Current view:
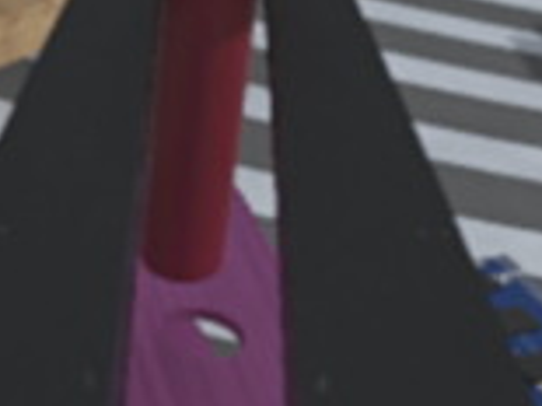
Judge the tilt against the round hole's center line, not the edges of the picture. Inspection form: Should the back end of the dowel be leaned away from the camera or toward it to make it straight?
The back end should be leaned 10° away from the camera.
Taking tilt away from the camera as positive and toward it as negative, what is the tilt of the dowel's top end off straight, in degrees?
-10°
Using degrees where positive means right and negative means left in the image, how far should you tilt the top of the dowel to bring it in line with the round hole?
4°
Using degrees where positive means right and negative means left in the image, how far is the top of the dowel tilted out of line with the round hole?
-4°
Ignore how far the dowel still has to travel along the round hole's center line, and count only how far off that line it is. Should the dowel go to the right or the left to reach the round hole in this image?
The right
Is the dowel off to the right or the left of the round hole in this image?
The left
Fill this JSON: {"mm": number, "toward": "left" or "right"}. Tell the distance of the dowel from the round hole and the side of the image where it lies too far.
{"mm": 4.3, "toward": "left"}
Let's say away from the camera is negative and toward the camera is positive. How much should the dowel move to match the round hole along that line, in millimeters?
+2.2 mm
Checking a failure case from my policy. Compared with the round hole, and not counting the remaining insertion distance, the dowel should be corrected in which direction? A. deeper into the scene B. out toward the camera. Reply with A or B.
B
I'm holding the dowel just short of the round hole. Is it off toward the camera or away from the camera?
It's off away from the camera.
